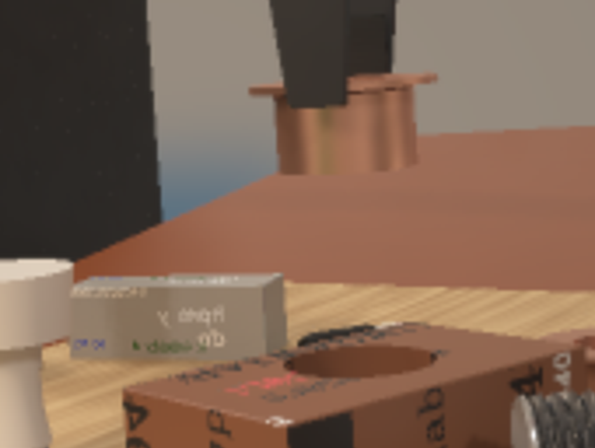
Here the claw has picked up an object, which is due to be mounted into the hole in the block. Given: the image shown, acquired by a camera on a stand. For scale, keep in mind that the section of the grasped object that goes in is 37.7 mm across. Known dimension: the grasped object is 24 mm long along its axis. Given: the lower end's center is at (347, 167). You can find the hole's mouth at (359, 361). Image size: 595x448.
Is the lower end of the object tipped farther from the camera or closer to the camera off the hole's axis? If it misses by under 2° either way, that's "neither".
neither
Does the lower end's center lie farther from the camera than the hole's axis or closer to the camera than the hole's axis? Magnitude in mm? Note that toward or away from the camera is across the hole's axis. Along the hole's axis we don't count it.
Can't tell exactly from this view: somewhere between 16 mm closer and 3 mm farther. A closer look or another angle would help.
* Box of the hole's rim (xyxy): [283, 345, 437, 378]
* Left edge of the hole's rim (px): (282, 364)
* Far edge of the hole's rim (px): (358, 345)
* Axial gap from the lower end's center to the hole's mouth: 54 mm
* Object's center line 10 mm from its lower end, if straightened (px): (345, 131)
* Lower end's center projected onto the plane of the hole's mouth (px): (359, 361)
